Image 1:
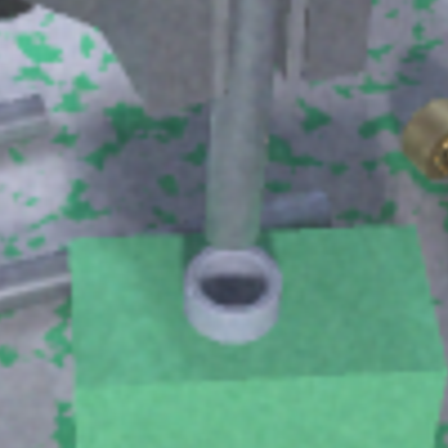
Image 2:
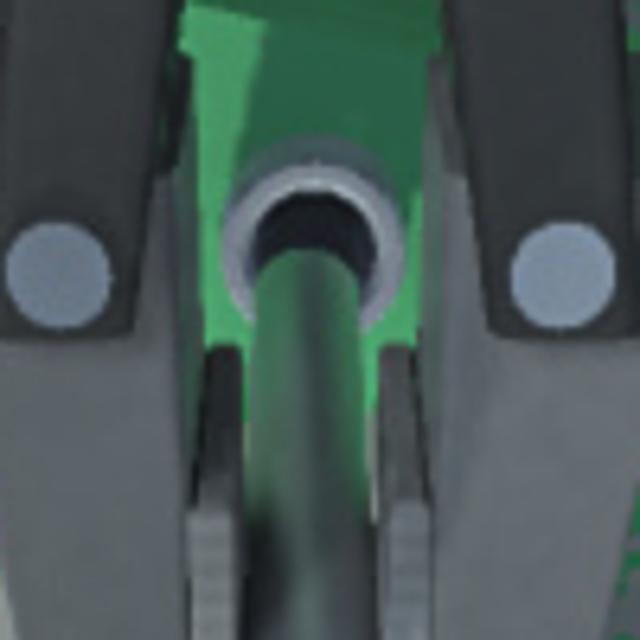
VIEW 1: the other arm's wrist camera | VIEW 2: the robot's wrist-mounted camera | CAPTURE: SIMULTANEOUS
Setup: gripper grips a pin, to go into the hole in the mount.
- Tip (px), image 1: [231, 230]
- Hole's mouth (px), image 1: [233, 277]
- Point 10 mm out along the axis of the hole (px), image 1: [236, 229]
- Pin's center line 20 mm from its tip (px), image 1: [239, 129]
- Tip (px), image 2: [305, 301]
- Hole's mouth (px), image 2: [313, 255]
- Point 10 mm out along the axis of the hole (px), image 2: [314, 306]
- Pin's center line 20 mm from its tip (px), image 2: [308, 430]
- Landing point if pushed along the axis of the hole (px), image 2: [305, 252]
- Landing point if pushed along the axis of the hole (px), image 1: [229, 277]
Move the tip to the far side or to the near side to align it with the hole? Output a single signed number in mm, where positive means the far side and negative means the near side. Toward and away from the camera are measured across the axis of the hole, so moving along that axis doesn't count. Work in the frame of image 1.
0
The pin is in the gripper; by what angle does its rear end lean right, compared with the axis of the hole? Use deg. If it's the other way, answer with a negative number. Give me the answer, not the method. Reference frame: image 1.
1
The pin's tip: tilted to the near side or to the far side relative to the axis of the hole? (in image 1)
Far side
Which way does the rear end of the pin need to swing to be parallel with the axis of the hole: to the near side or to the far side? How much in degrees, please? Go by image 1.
2 degrees to the far side
